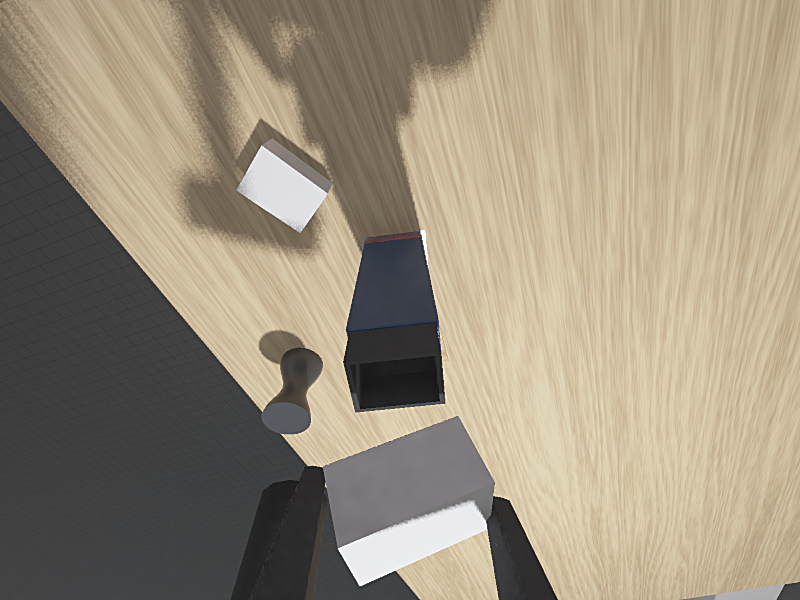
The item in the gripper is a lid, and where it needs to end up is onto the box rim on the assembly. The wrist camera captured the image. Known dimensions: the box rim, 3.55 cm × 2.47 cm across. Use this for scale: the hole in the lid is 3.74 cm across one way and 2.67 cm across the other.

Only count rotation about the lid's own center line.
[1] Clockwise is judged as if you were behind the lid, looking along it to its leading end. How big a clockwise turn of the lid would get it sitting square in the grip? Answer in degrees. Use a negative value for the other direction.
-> 22
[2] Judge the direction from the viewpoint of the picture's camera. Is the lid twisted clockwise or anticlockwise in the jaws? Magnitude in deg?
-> anticlockwise, 22 degrees
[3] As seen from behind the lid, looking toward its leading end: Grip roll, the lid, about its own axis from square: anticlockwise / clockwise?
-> anticlockwise
